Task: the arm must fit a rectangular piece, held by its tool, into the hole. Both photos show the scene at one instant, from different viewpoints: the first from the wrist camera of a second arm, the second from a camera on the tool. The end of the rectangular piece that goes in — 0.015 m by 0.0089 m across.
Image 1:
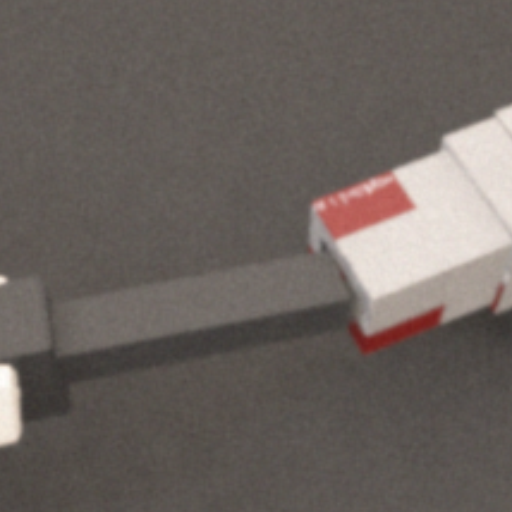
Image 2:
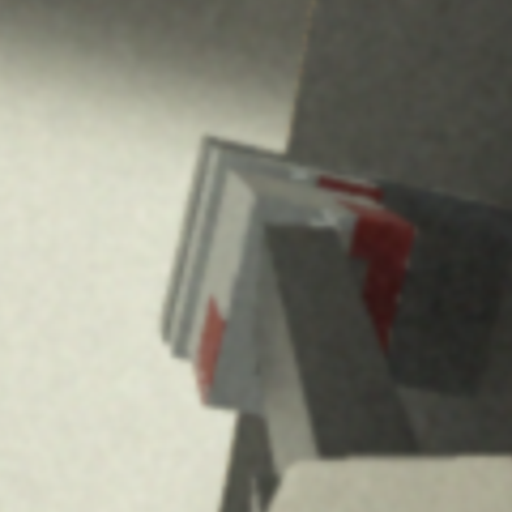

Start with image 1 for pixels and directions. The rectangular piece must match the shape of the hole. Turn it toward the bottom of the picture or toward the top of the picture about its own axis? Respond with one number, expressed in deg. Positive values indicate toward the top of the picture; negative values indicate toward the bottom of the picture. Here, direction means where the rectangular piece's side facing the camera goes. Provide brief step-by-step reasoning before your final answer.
Across its tip, its midline runs from (331, 264) to (348, 314)
Matched to the hole, that would run from (331, 260) to (348, 317)
So it's rolled about 9° toward the top of the picture
Answer: -9
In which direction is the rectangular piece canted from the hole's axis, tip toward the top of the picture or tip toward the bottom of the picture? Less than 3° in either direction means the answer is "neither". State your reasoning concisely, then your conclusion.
Tip at (340, 288)
50 mm back along its center line: (109, 334)
If it were straight, that would be at (123, 376)
The difference has a component of 44.3 px toward the top of the picture
At about 4.83 px/mm, that's 44.3 / 4.83 = 9.2 mm
Its back end leans asin(9.2 / 50) = 11° that way, so its tip points toward the bottom of the picture
Answer: down
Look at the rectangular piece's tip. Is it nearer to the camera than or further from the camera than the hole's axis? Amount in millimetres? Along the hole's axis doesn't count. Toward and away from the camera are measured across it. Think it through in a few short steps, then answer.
Image 1: tip at (340, 288), hole at (337, 280)
Image 2: tip at (293, 280), hole at (312, 317)
Let g be the gap along the axis, d the offset away from image 1's camera, and s the offset downward in image 1
s ≈ 1.8 mm
In image 1 it looks 0.1 mm out along the axis: 0.95 g + 0.32 d = 0.1
In image 2 it looks -5.0 mm out along the axis: 0.25 g + 0.95 d - 0.16 s = -5.0
Solving: g = 1.9 mm, d = -5.5 mm
Answer: nearer, 5.5 mm
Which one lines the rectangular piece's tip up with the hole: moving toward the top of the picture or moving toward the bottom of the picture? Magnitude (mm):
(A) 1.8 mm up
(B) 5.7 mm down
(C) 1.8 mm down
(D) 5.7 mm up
A
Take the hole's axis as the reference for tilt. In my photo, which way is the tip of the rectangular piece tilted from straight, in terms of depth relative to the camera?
Toward the camera
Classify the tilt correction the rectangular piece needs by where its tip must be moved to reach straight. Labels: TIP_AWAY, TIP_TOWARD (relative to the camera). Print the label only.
TIP_AWAY
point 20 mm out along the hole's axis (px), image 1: (254, 314)
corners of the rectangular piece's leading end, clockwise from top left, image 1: (331, 249), (349, 299), (348, 328), (331, 278)
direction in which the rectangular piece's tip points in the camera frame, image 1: [0.98, -0.20, 0.03]
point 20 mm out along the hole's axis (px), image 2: (339, 353)
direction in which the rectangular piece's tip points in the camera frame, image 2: [-0.20, -0.35, 0.92]
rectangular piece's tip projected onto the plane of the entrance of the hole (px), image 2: (291, 278)
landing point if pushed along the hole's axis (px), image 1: (348, 285)
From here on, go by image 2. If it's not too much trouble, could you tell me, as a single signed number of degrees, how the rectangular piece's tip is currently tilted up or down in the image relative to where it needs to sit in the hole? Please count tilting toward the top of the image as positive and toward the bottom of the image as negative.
+13°
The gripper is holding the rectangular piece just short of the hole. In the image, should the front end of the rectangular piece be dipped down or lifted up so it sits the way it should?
down
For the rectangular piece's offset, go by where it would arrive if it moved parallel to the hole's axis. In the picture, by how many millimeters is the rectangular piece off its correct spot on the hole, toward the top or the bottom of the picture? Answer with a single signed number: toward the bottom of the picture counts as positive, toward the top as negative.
-5.2 mm
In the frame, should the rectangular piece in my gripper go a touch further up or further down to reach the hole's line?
down
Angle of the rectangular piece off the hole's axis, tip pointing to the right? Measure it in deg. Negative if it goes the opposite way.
2
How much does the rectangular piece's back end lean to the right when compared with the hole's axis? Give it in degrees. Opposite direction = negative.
-2
